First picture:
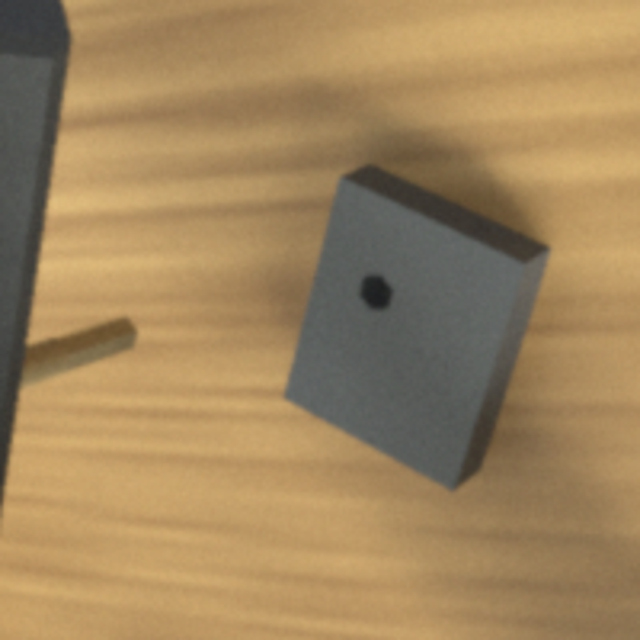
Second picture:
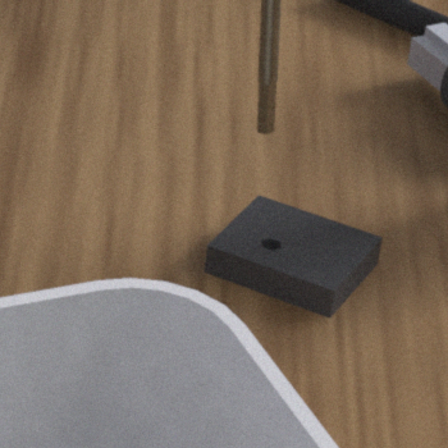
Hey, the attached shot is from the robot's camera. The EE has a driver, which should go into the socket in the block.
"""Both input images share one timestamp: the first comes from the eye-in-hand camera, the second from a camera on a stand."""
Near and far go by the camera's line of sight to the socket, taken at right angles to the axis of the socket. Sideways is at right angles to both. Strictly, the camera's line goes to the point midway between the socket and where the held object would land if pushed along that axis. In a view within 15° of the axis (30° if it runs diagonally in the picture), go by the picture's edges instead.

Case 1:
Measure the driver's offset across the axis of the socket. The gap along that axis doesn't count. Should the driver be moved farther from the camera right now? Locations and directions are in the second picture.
Yes
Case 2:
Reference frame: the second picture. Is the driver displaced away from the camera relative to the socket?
No
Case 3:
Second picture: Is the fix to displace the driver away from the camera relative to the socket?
Yes
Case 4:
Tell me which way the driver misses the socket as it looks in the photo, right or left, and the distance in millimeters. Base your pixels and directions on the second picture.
Left, 3.9 millimeters
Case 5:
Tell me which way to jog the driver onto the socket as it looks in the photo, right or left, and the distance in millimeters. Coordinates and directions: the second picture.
Right, 3.9 millimeters
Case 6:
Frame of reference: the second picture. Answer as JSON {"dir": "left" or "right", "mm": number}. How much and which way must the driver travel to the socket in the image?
{"dir": "right", "mm": 3.9}
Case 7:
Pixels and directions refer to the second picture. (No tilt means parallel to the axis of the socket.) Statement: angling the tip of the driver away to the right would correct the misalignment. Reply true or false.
false
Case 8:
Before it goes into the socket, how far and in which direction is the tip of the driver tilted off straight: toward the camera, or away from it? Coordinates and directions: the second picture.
2° toward the camera
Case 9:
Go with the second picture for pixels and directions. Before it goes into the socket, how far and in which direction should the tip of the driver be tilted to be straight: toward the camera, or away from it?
2° away from the camera
